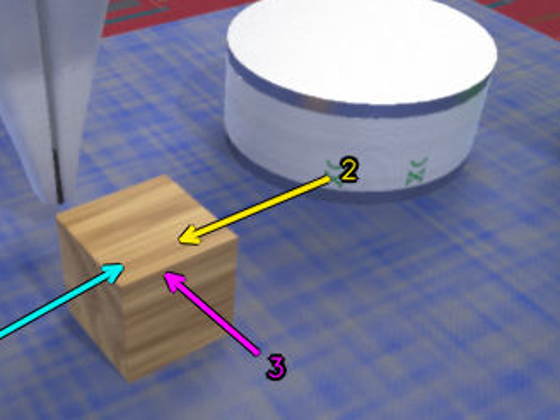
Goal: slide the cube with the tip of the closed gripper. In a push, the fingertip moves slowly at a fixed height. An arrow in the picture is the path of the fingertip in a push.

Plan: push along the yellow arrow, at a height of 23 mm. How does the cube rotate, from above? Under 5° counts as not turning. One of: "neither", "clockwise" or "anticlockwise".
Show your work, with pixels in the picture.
The push goes from (327, 179) to (182, 239).
In the picture, it goes mostly left.
The center of mass is at (147, 276). Projected to the push's height, it's at (146, 255).
The push's line passes through the center of mass.
Pushing left, through the center of mass, slides it with almost no turn.
Answer: neither
